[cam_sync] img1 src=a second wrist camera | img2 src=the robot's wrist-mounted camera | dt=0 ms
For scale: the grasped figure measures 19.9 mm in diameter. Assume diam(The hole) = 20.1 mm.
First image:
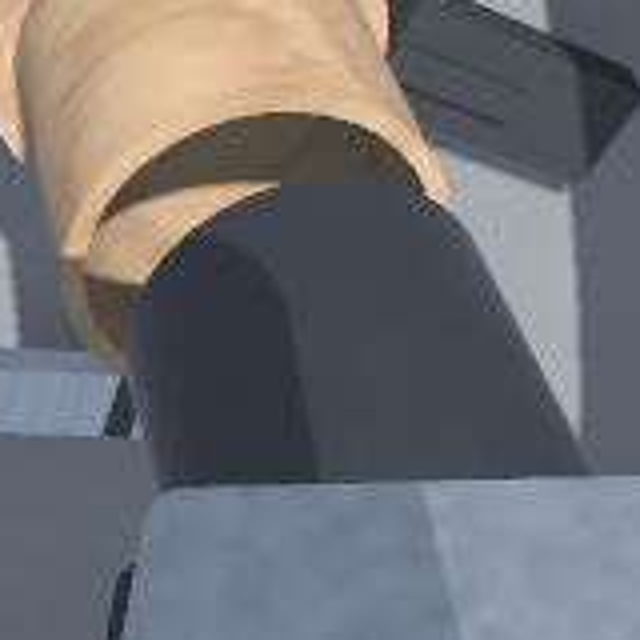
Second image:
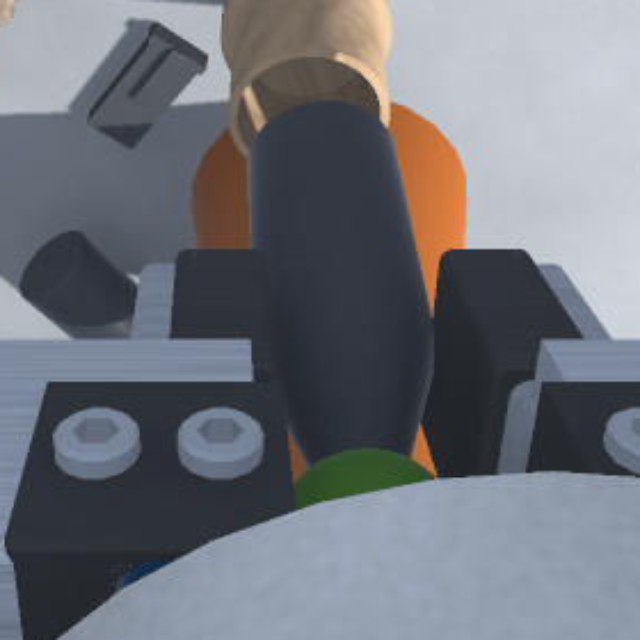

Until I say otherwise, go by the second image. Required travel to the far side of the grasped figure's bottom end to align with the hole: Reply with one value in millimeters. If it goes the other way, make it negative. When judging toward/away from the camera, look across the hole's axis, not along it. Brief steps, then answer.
The second image: leading end at x=320, y=159, hole at x=308, y=118
The first image: leading end at x=309, y=325, hole at x=262, y=256
Let g be the gap along the axis, d the offset away from the second image's camera, and s the offset to the right in the second image
s ≈ 1.5 mm
In the second image it looks 5.6 mm out along the axis: 0.59 g + 0.81 d - 0.01 s = 5.6
In the first image it looks 1.2 mm across the axis (right is positive): 1.0 d + 0.06 s = 1.2
Solving: g = 8.0 mm, d = 1.1 mm
Answer: -1.1
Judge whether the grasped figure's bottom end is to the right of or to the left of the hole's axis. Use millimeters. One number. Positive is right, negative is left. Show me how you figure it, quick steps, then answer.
Leading end at x=320, y=159, hole at x=308, y=118
Gap along the axis ≈ 8.0 mm
Pushed straight in, it lands at x=319, y=123
Its miss has a component of 10.4 px right
Scale that way ≈ 7.15 px/mm
Offset = 10.4 / 7.15 = 1.5 mm
Answer: +1.5
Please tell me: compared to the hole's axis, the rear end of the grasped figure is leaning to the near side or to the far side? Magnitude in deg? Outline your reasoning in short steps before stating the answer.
If it were straight, the grasped figure would be seen about 39° from end-on
It's seen about 39° from end-on
Its rear end leans 39 - 39 = 0°
Answer: 0°
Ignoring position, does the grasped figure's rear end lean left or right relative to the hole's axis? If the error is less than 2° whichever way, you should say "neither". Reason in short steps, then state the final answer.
Leading end at x=320, y=159
30 mm back along its center line: x=341, y=326
If it were straight, that would be at x=328, y=326
The difference has a component of 13.3 px right
At about 8.95 px/mm, that's 13.3 / 8.95 = 1.5 mm
Its rear end leans asin(1.5 / 30) = 3° that way, so its leading end points left
Answer: Right
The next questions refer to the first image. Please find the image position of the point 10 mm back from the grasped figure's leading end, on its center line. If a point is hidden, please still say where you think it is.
x=357, y=450
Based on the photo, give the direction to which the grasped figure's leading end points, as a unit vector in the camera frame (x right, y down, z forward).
[-0.30, -0.56, 0.77]
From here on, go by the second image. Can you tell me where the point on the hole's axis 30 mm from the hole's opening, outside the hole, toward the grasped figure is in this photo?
x=313, y=269
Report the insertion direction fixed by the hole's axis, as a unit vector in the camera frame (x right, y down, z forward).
[0.05, -0.69, 0.72]
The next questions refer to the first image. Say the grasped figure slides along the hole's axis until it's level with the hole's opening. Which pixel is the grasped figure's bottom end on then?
x=275, y=232
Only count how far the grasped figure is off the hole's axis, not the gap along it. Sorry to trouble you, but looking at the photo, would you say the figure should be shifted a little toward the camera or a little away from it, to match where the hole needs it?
away
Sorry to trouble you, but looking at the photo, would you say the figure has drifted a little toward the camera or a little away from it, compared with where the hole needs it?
toward
